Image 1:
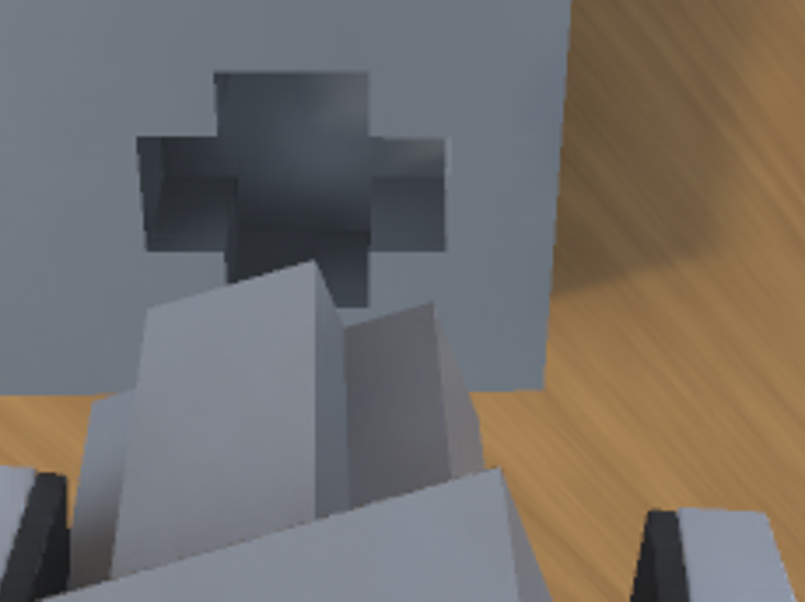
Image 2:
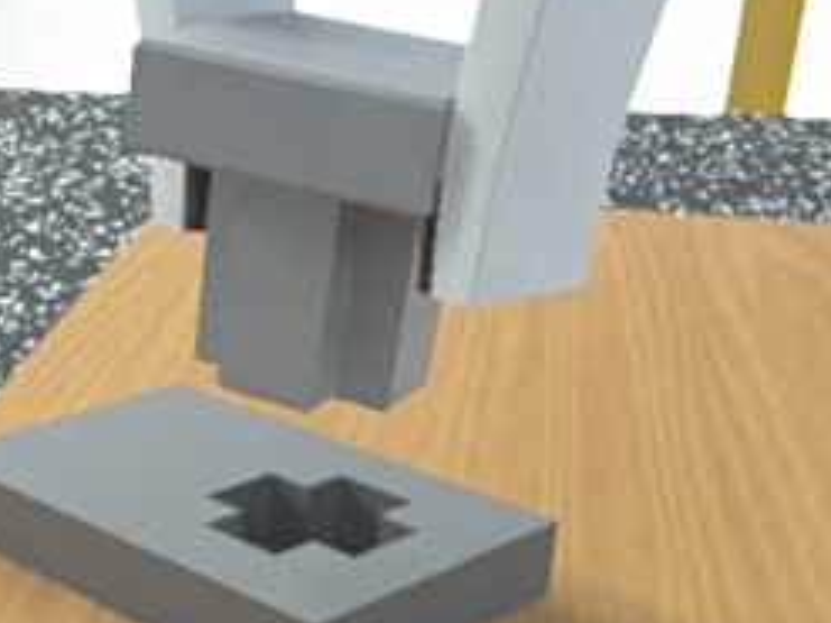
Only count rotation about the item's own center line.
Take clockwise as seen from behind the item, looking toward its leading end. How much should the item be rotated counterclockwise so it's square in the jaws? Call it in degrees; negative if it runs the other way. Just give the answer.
-21
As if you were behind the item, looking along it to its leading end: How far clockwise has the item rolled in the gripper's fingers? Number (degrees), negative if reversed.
-21
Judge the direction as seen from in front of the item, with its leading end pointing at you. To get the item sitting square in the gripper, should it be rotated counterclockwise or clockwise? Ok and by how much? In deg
counterclockwise, 21 degrees
